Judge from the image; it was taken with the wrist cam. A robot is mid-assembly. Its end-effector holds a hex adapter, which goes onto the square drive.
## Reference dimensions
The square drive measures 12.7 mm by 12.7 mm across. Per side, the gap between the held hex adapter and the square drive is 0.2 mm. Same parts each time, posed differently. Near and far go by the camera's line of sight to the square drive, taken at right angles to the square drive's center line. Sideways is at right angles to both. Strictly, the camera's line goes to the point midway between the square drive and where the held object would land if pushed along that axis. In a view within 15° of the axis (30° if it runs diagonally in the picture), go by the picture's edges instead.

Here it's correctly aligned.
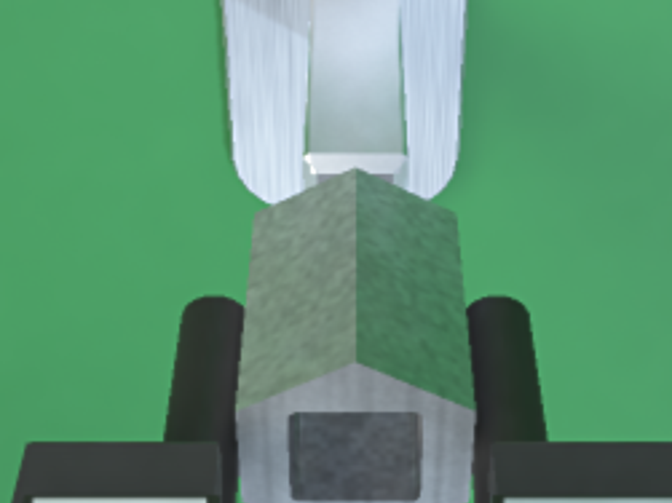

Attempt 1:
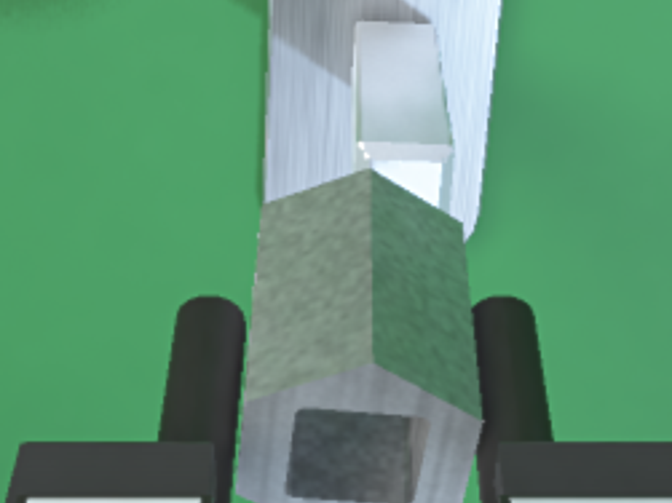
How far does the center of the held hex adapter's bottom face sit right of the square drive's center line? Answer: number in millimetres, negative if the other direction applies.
-6.1
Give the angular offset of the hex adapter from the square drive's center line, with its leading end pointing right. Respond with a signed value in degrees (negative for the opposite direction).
+1
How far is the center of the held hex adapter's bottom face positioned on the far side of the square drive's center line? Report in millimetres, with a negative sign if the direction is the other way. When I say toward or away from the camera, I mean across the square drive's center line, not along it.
-2.2
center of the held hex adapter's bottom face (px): [356, 255]
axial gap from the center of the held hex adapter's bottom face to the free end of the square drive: 18.9 mm

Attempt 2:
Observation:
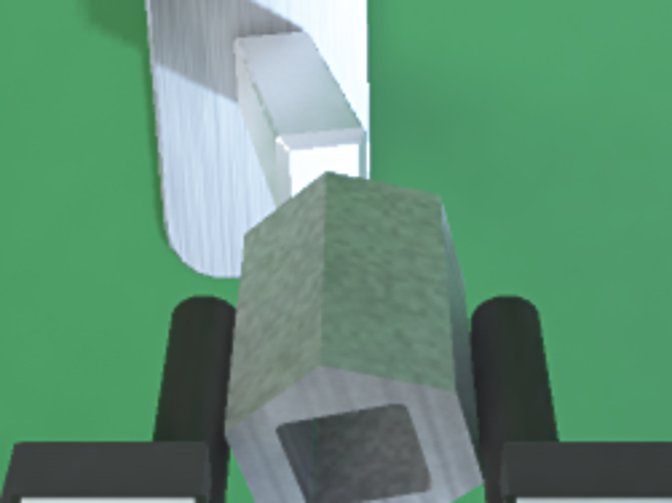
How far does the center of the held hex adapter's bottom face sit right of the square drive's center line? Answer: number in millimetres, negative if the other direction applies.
-0.5
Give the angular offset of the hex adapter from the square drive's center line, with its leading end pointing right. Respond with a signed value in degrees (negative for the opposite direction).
+16
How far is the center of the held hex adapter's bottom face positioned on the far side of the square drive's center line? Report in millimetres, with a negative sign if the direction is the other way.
-4.2
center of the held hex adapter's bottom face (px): [355, 255]
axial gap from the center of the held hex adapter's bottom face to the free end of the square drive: 29.9 mm

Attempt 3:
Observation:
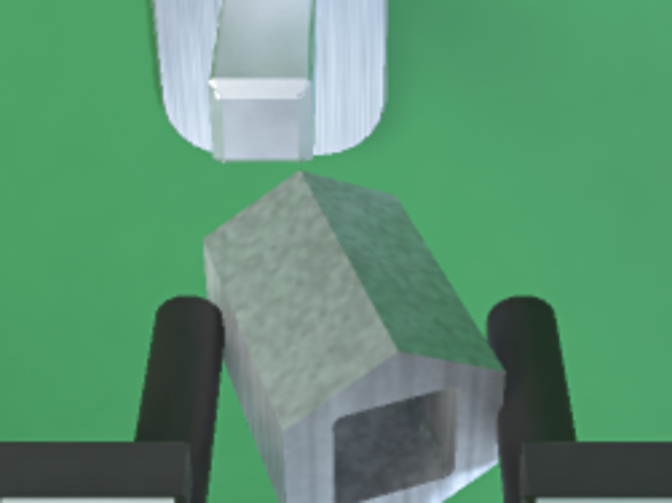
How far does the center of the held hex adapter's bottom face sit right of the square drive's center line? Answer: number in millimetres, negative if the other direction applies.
+6.0
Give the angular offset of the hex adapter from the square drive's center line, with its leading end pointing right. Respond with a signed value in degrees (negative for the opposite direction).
-20
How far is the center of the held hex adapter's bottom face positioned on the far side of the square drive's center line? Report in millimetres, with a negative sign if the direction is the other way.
+5.4
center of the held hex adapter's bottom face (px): [301, 259]
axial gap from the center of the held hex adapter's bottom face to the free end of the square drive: 17.5 mm

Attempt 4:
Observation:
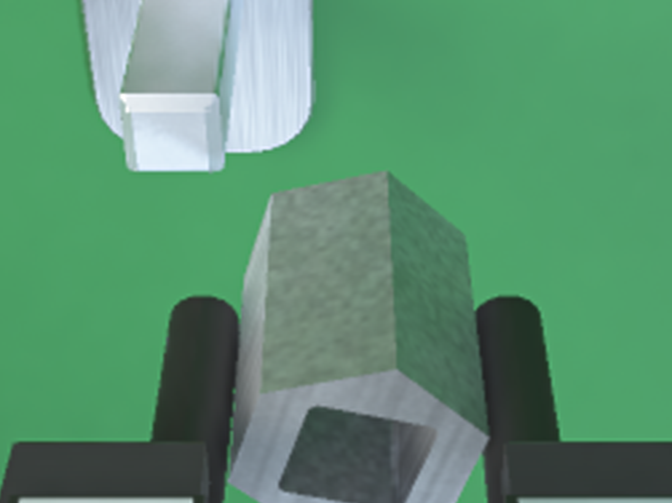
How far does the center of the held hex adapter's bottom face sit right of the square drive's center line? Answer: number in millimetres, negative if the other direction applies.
+23.3
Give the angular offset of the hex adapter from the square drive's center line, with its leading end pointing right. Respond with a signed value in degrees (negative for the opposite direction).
-1
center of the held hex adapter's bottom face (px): [353, 254]
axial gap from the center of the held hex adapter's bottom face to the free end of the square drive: 20.9 mm

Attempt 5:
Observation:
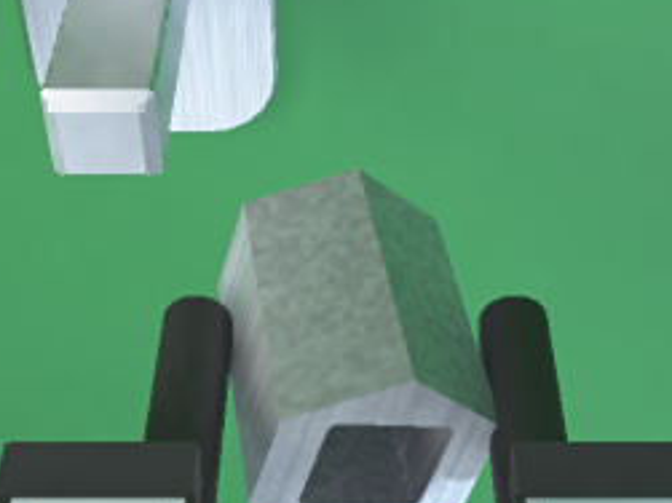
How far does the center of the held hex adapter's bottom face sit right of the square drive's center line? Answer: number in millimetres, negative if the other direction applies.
+26.7
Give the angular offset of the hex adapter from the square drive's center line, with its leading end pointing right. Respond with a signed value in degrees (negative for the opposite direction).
-10
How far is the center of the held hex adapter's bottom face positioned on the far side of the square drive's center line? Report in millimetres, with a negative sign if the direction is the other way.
+8.6
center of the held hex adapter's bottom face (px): [326, 251]
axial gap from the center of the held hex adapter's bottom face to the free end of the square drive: 4.9 mm

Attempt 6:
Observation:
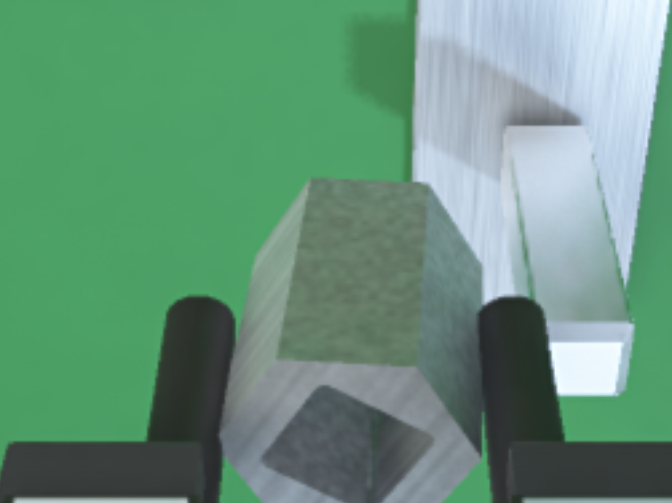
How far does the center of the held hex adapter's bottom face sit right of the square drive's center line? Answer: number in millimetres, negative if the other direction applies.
-24.2
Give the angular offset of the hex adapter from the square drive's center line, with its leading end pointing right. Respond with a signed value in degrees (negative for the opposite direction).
+4
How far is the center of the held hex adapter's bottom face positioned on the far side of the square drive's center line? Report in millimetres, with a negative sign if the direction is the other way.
-25.2
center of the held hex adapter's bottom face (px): [369, 259]
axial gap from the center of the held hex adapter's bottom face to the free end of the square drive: 3.9 mm

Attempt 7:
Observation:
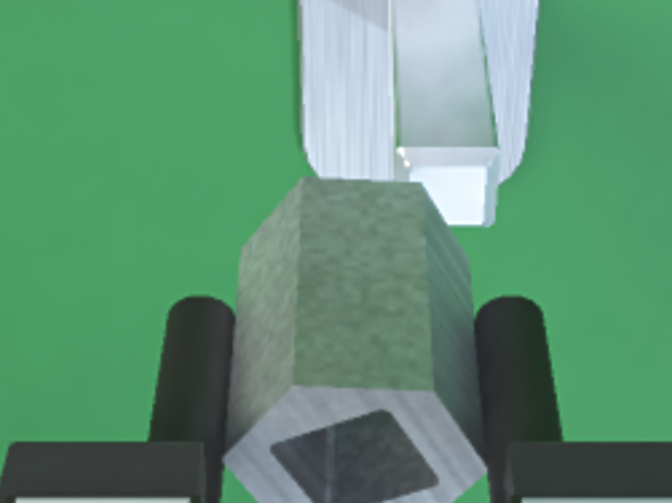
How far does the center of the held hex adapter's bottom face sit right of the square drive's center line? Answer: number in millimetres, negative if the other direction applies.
-11.2
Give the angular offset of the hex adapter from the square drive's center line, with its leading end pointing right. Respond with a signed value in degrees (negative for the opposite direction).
0
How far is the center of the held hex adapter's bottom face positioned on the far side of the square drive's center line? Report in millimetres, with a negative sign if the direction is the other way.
-2.2
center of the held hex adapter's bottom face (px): [355, 252]
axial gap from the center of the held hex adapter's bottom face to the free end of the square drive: 12.1 mm
